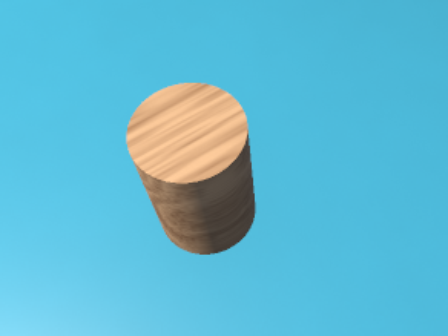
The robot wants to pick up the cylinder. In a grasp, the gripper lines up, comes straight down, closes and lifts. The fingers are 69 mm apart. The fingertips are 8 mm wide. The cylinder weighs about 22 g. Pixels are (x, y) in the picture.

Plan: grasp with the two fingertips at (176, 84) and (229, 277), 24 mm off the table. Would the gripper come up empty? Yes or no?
No
